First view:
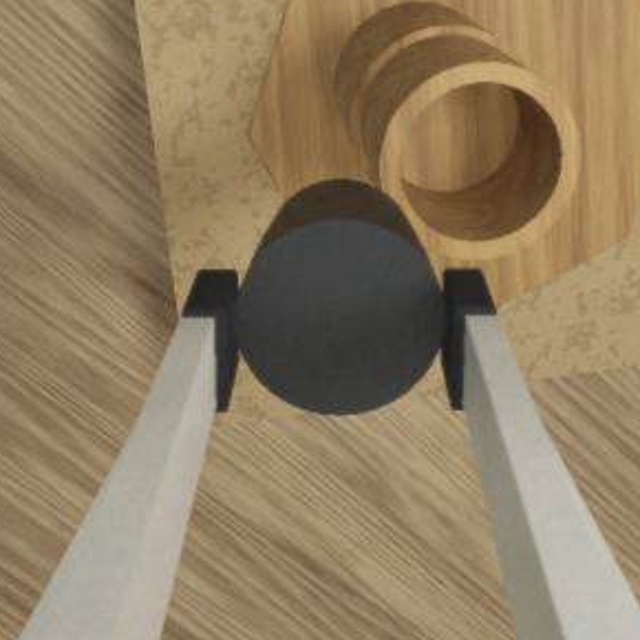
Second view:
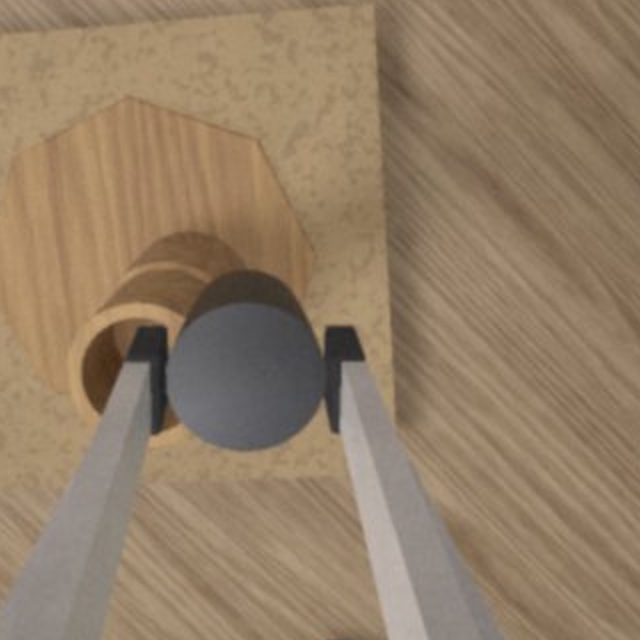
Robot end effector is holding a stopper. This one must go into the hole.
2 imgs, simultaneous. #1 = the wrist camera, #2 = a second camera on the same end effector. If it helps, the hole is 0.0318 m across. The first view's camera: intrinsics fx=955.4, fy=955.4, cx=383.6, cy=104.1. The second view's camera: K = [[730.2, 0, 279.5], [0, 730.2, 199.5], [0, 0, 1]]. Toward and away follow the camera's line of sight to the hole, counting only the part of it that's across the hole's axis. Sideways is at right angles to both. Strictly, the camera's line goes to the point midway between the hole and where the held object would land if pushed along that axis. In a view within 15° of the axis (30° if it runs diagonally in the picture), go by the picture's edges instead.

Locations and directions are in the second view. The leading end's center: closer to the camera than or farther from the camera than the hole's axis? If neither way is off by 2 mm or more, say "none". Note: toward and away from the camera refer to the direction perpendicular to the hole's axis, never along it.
Closer
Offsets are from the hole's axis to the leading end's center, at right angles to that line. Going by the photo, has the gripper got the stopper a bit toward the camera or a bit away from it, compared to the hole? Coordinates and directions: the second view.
A bit toward the camera, 25.2 mm.
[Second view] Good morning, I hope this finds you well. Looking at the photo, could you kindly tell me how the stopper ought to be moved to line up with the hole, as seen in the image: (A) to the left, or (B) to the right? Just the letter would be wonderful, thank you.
A
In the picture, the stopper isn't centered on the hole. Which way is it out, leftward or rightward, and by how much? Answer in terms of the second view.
Rightward, 18.6 mm
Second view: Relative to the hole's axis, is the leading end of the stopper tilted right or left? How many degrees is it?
6° left
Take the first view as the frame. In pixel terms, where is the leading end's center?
(340, 250)
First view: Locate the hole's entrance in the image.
(481, 163)
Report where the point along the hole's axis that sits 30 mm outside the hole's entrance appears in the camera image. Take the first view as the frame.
(526, 218)
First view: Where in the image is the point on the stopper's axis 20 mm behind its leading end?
(340, 292)
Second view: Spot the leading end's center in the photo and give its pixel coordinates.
(246, 323)
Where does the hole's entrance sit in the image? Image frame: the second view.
(141, 376)
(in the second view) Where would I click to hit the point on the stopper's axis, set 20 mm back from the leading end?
(246, 357)
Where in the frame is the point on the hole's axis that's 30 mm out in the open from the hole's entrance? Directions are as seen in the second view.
(107, 435)
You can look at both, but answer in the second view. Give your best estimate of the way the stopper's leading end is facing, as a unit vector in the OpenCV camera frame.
[-0.04, -0.21, 0.98]
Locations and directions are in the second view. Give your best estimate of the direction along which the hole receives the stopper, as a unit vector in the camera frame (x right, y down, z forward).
[0.06, -0.18, 0.98]
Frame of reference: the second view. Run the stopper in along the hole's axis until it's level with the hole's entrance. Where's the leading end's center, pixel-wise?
(247, 321)
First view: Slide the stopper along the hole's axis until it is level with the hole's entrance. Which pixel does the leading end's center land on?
(339, 246)
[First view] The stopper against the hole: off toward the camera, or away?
away
